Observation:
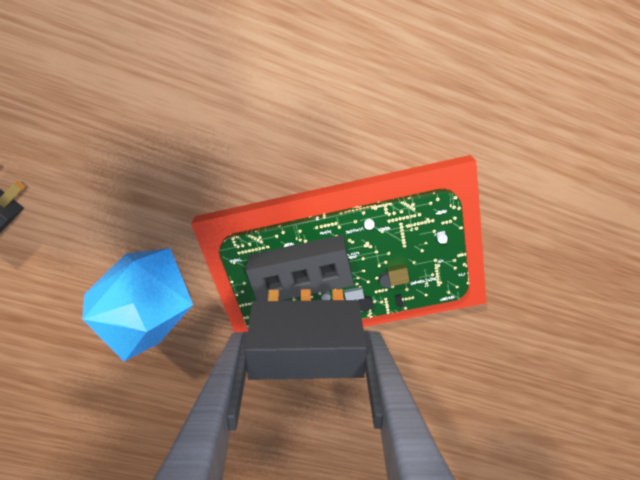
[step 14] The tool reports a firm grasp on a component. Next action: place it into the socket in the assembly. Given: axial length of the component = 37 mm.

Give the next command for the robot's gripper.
Swing the component's tail end 3 degrees closer to the camera, pivoting on its leading end. Turn it 13 degrees counterclockwise, as seen from its tail end. Move the component 2.3 mm left and 3.7 mm farther from the camera. Then guide it straight in.
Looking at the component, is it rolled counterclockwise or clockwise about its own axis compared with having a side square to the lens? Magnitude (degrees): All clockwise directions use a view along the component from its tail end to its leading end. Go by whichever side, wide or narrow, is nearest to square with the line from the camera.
0 degrees
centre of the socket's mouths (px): (300, 277)
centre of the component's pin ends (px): (305, 293)
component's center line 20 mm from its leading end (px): (306, 328)
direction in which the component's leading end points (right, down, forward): [-0.03, -0.50, 0.87]
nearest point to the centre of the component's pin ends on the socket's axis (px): (299, 301)
